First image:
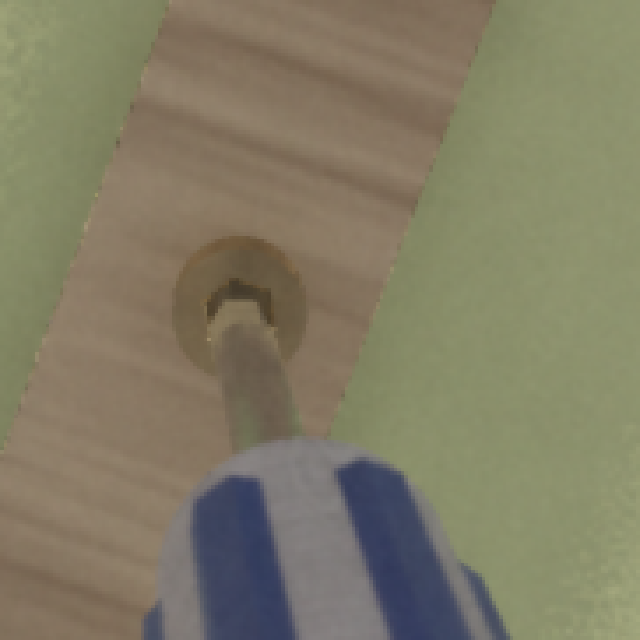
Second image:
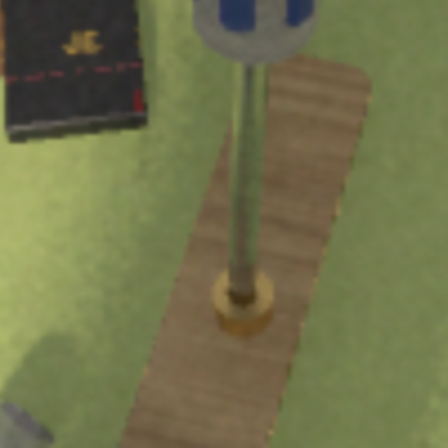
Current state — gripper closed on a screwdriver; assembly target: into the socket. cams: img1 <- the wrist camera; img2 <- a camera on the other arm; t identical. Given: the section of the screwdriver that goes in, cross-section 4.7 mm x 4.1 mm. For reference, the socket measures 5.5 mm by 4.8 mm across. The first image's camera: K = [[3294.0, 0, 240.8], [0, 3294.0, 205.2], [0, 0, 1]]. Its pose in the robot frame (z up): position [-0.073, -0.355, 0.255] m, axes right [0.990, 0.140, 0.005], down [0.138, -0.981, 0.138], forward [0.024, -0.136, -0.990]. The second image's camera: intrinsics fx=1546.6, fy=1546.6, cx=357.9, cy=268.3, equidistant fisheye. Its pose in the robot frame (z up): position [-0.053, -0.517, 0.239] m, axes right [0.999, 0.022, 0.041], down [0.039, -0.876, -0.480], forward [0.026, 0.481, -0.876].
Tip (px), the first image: (239, 327)
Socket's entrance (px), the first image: (239, 315)
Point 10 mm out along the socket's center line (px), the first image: (240, 339)
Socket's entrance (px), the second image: (243, 293)
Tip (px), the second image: (242, 282)
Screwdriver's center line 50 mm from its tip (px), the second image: (249, 112)
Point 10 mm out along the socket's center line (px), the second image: (241, 264)
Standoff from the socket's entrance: 4.1 mm
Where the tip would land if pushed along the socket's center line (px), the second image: (242, 294)
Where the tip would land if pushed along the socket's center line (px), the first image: (239, 317)

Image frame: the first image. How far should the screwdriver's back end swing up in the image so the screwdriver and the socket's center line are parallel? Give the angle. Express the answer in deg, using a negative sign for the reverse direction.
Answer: +0.7

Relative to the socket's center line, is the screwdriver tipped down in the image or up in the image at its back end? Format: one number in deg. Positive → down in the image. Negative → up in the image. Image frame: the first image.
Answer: +0.7

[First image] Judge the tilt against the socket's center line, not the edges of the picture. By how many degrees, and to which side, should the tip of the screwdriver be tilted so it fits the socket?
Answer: 2.5° to the right

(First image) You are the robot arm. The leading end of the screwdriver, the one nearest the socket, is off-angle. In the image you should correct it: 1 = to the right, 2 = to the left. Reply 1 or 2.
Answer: 1

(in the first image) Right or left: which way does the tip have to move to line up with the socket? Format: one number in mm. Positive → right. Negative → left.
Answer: +0.1

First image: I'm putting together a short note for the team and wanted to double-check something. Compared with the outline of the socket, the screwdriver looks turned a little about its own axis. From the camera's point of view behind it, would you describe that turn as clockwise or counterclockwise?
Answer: Counterclockwise
